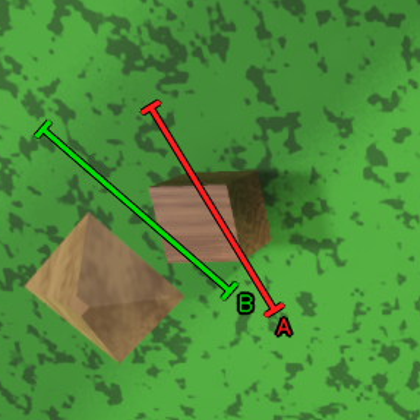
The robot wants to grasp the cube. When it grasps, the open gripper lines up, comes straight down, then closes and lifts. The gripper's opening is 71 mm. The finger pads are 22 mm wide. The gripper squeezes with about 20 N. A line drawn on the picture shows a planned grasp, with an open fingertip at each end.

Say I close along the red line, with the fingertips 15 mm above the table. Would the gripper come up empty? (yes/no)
no
